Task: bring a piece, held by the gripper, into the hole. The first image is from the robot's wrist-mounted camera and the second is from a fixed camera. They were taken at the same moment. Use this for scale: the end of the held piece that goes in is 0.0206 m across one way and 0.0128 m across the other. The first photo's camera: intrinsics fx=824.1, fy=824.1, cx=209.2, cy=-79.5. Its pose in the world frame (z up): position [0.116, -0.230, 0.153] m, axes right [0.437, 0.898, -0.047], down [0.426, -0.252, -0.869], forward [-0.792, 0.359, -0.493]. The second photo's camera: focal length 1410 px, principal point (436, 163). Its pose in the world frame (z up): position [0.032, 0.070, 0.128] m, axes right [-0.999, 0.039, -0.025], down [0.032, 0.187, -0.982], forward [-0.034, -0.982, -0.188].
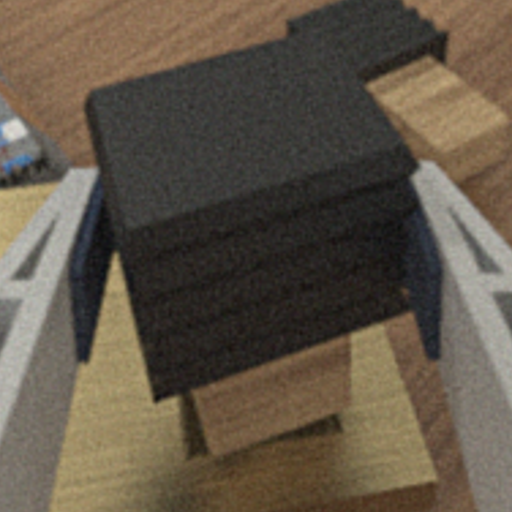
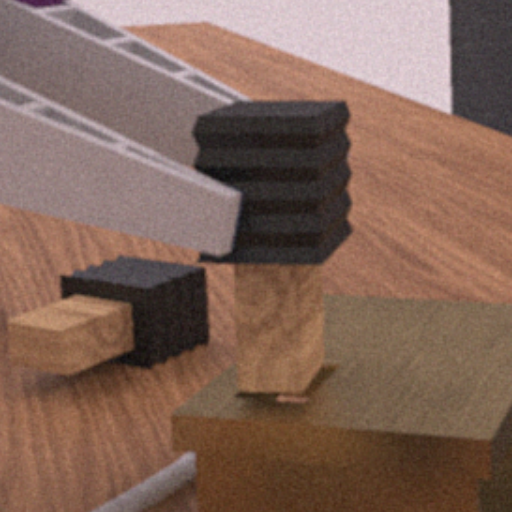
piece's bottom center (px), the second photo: (282, 377)
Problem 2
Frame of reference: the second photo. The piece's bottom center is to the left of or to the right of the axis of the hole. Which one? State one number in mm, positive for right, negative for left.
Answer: -1.3
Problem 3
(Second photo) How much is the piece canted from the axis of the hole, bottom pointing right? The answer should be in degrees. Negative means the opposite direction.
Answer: -1
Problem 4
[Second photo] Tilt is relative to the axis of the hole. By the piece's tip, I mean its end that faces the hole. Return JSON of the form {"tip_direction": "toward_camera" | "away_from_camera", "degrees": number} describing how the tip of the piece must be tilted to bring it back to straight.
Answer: {"tip_direction": "away_from_camera", "degrees": 3}
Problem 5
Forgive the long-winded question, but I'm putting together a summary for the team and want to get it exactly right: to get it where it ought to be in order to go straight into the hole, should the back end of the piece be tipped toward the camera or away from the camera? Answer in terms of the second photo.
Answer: Toward
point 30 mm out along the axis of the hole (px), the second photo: (282, 234)
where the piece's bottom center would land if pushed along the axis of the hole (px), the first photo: (267, 396)
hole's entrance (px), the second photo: (289, 380)
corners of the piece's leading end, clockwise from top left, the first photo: (191, 375), (313, 332), (347, 407), (215, 458)
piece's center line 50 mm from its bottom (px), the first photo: (240, 137)
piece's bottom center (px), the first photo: (267, 391)
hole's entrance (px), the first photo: (254, 394)
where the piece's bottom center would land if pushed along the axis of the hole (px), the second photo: (282, 383)
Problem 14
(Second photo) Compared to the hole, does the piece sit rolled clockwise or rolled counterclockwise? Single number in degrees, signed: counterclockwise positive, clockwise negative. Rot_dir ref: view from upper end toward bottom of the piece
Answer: 9
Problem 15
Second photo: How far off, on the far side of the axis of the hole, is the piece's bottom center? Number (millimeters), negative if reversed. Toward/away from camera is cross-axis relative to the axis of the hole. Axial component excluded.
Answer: -1.5
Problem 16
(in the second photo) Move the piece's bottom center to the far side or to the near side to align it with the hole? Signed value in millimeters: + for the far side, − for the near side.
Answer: 1.5
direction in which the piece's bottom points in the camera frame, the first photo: [0.10, 0.86, 0.50]
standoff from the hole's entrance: 1.3 mm
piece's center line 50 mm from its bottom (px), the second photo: (275, 126)
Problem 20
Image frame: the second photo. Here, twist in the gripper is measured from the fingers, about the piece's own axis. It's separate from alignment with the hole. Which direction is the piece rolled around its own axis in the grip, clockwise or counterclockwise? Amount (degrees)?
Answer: counterclockwise, 18 degrees
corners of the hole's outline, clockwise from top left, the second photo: (237, 396), (277, 361), (337, 365), (301, 401)
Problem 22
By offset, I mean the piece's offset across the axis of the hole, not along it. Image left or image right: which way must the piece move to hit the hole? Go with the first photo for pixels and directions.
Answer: Image left
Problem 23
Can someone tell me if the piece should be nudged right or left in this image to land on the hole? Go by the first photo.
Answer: It should be nudged left.
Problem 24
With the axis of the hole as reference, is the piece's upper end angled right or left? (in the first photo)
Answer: left
